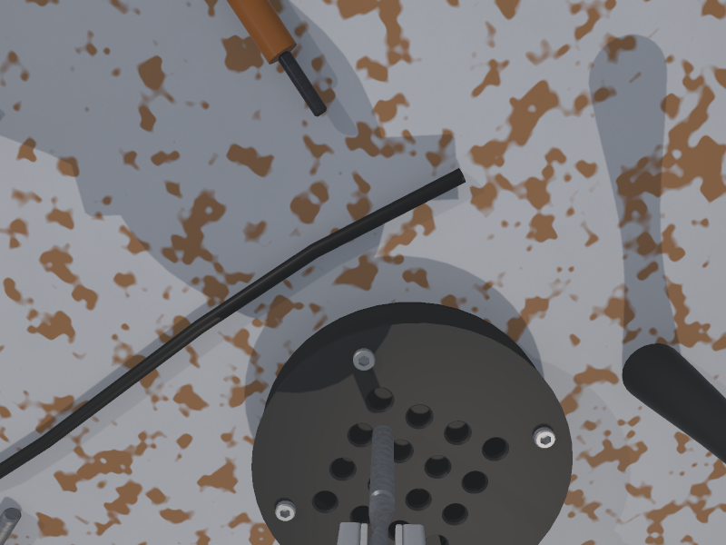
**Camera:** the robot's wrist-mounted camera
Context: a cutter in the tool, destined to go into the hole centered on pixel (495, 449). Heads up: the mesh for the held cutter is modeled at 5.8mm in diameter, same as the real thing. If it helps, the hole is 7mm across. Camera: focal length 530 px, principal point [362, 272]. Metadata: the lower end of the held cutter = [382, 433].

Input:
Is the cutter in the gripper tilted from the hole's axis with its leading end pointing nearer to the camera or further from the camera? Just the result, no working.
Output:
Further

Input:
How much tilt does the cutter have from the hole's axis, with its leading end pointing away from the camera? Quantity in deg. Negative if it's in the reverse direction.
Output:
+2

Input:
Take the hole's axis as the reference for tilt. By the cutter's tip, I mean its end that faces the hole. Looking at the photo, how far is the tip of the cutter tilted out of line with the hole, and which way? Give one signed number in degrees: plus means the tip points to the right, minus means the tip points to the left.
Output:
3°

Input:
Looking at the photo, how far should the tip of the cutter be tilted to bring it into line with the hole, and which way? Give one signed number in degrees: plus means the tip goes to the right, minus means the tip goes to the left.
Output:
-3°

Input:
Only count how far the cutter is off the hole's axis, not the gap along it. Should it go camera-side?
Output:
No.

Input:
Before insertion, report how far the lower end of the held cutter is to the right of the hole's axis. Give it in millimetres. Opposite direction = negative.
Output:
-29.8

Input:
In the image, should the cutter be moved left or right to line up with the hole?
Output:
Right

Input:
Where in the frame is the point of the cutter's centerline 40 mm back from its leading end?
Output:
[381, 539]

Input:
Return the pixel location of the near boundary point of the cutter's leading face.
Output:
[380, 426]

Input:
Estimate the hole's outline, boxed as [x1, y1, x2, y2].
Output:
[483, 438, 507, 459]

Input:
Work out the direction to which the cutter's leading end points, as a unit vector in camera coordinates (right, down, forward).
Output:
[0.04, -0.25, 0.97]

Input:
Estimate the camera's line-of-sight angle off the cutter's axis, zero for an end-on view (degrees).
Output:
31°

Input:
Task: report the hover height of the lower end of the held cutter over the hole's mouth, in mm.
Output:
6.3 mm

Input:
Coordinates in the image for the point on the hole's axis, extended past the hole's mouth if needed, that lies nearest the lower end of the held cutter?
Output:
[501, 462]

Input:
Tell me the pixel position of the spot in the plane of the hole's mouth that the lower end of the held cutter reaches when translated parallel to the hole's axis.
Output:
[381, 421]

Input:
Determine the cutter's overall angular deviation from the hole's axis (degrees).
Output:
4°
